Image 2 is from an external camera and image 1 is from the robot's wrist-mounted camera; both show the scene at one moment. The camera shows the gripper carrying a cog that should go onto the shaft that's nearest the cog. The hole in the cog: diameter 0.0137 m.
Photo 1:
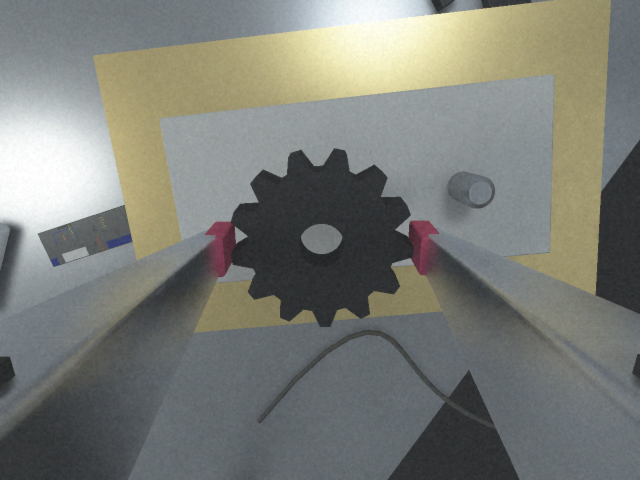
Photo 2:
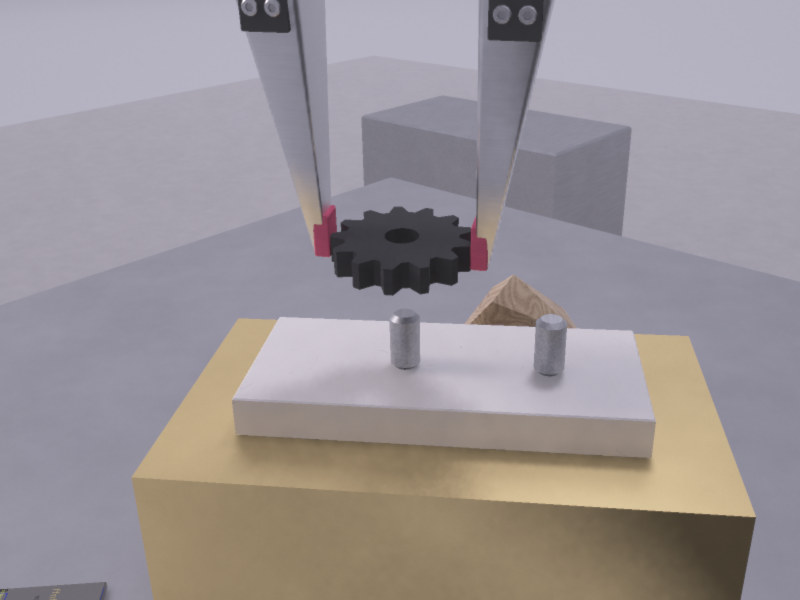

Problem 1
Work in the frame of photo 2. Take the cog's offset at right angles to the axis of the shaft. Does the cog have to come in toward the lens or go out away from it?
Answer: out
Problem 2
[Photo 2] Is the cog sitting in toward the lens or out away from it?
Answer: in
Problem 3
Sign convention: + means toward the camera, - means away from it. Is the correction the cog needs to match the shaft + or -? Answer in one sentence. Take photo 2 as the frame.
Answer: The correction is -.
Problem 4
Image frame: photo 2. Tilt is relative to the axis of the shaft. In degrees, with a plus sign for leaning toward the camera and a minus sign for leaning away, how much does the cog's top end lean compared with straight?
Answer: +5°
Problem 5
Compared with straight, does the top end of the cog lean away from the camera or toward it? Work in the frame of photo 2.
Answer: toward
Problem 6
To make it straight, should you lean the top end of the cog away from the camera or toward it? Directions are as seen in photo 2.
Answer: away
